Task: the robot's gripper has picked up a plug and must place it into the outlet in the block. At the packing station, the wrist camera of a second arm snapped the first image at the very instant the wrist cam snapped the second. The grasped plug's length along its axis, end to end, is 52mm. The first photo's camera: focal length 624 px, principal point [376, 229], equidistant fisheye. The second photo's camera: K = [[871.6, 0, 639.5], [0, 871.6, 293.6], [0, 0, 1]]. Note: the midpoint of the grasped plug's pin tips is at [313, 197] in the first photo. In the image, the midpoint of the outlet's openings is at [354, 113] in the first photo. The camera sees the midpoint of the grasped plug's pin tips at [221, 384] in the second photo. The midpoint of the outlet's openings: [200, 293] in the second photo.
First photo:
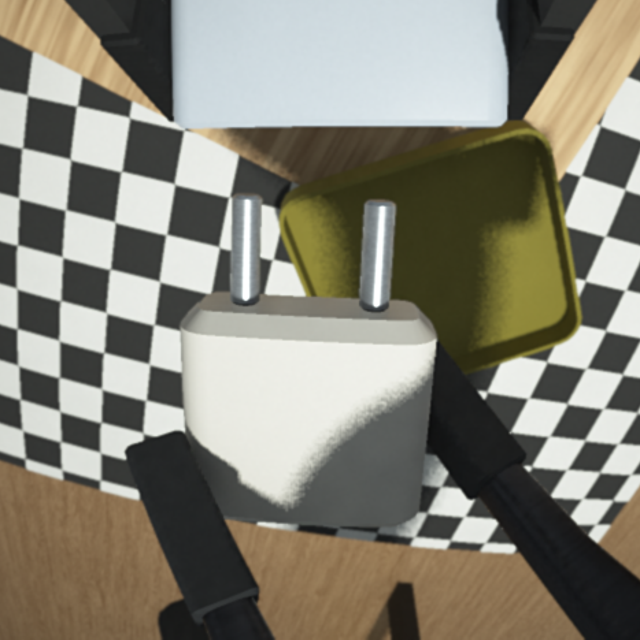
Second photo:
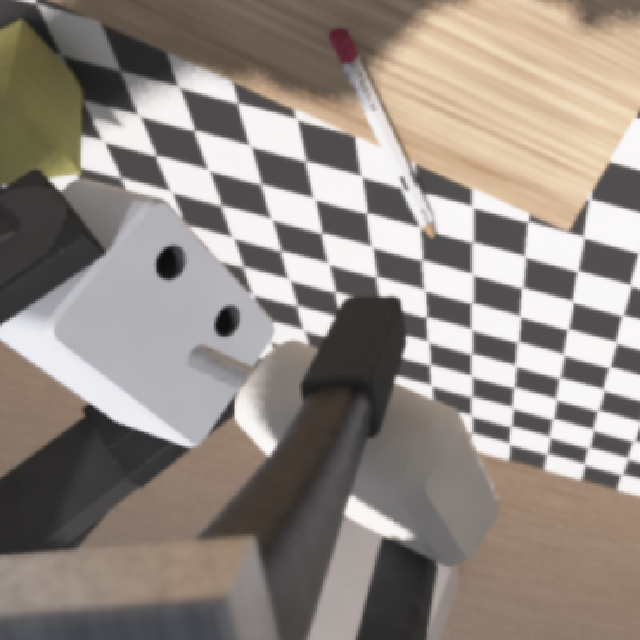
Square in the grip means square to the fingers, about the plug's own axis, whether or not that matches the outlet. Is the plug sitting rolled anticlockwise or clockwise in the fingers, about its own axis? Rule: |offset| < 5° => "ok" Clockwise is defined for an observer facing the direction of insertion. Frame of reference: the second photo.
Anticlockwise

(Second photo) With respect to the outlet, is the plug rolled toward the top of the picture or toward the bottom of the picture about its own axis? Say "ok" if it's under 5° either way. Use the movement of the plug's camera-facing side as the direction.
ok

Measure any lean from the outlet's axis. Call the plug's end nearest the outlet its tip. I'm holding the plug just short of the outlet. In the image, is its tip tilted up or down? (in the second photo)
Up

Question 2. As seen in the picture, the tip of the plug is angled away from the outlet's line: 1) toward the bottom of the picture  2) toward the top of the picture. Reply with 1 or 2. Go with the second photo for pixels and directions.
2

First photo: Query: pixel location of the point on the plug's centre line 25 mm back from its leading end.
[307, 362]

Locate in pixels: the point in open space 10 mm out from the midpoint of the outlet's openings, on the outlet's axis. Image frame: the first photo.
[355, 174]

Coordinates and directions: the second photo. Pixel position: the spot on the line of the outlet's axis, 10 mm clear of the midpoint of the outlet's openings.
[244, 305]

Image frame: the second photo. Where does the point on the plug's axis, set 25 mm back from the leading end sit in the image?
[333, 437]

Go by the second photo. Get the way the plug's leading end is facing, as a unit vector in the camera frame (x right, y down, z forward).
[-0.90, -0.33, 0.30]

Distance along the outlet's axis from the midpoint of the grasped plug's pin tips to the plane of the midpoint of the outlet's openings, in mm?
11 mm

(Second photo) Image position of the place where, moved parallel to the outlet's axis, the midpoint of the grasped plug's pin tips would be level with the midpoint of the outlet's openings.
[173, 368]

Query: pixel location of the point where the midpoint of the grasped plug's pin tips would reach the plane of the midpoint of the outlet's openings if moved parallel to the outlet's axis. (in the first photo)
[312, 120]

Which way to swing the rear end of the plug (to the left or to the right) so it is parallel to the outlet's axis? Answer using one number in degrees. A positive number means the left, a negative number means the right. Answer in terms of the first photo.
-4

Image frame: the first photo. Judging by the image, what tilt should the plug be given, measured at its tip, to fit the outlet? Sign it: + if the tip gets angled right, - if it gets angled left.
-4°
